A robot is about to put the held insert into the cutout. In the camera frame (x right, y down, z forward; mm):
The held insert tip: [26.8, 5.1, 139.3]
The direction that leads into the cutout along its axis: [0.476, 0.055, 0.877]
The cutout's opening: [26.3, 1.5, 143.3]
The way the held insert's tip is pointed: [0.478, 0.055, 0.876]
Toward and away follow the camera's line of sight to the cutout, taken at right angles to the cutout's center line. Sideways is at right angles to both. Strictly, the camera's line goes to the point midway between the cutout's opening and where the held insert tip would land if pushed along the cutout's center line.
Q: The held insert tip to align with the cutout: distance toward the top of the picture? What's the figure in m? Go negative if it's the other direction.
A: 0.0035
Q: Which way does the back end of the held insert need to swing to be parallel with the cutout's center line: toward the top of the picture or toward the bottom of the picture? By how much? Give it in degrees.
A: 0.0°
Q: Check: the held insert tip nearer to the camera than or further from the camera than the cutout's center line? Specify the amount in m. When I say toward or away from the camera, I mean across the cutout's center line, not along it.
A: 0.0027 m nearer
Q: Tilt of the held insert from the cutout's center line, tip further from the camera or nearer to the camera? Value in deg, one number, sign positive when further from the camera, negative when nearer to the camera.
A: -0.1
